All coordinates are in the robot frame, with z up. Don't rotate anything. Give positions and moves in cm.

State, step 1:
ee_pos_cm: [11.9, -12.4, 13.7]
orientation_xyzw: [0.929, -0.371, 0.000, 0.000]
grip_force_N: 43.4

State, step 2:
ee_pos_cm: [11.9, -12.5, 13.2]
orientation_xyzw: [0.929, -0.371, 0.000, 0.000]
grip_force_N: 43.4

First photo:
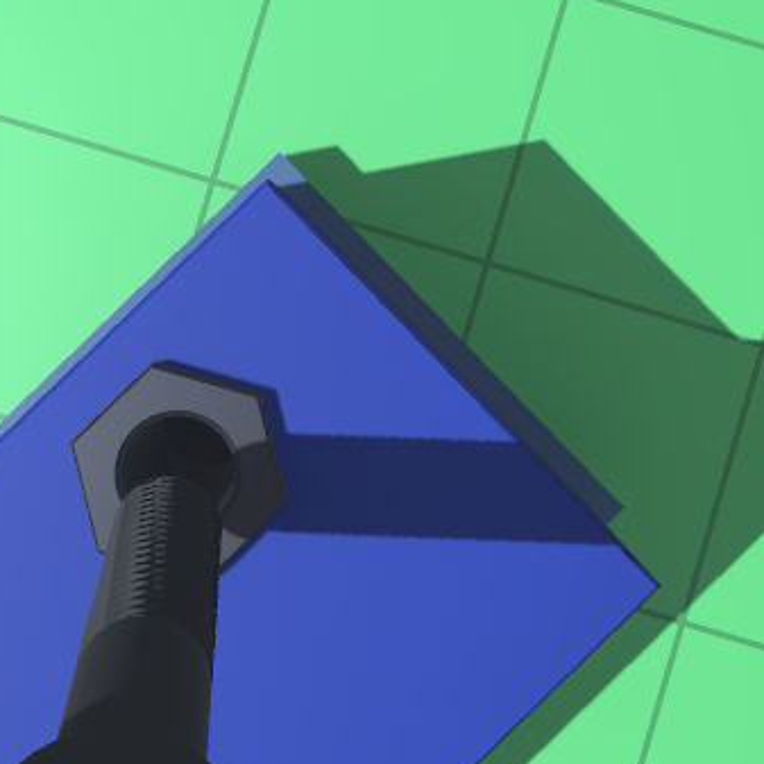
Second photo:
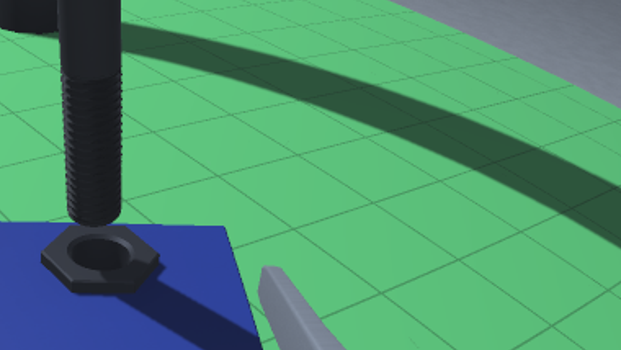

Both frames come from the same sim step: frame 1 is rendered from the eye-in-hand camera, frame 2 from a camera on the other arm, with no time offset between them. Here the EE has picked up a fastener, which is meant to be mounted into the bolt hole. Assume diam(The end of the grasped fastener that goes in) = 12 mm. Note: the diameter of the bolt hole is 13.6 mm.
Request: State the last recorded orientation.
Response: [0.929, -0.371, 0.000, 0.000]
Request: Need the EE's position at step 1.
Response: [11.9, -12.4, 13.7]
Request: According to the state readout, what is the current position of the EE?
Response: [11.9, -12.5, 13.2]
